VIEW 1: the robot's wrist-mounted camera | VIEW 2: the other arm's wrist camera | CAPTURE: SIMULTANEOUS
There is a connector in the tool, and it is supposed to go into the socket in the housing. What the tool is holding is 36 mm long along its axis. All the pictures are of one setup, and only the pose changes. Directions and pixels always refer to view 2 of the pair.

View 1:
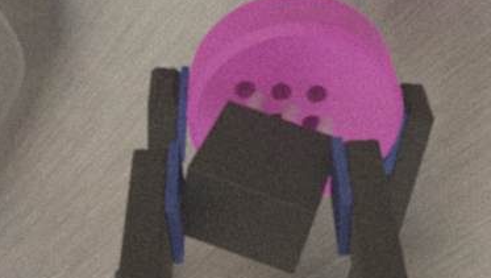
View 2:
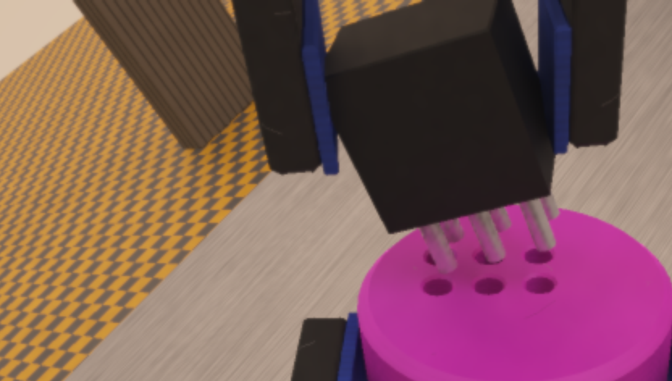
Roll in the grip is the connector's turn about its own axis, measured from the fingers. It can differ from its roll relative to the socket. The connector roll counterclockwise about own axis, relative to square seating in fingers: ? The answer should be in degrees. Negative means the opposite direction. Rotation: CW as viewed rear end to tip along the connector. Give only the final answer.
-14

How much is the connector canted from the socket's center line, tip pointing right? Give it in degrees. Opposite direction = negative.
18

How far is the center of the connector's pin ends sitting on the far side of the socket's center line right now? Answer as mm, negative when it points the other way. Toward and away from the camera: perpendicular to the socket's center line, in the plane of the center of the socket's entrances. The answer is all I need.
0

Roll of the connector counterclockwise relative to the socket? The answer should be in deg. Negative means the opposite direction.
-6

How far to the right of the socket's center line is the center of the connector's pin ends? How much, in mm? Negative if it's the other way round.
2
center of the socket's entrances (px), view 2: (489, 269)
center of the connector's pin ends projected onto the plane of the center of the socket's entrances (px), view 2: (500, 270)
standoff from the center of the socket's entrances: 6 mm

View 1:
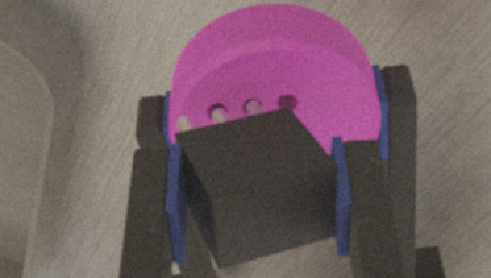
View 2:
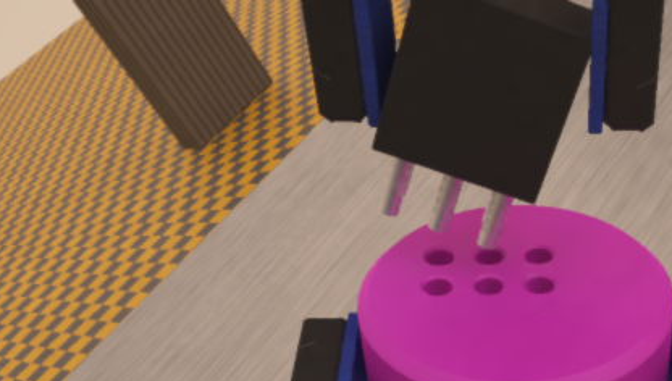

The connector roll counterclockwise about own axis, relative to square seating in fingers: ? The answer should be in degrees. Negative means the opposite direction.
2

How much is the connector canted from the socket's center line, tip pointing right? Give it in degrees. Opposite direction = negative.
-20

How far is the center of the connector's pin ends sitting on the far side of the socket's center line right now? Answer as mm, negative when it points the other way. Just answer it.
5

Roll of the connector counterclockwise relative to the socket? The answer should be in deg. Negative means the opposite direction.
-6

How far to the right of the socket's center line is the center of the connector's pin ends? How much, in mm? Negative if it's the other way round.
-7
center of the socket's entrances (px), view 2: (489, 269)
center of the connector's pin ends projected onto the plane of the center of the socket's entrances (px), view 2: (443, 254)
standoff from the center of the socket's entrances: 7 mm

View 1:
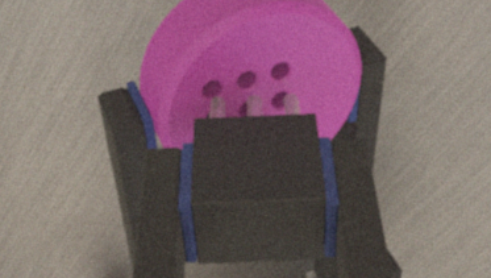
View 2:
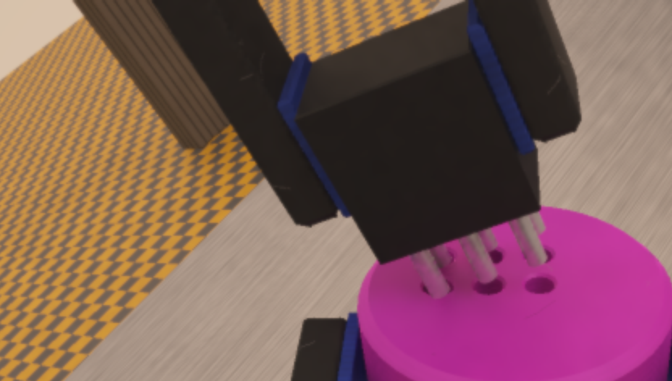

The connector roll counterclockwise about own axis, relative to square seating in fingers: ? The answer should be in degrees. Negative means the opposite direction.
0

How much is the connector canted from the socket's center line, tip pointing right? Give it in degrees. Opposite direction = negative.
21

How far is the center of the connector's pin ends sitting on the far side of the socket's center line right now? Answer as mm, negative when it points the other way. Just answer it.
-3

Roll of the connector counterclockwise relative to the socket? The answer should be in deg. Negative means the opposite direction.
0
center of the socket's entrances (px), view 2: (489, 269)
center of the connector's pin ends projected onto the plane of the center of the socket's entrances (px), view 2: (489, 279)
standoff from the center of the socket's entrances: 4 mm
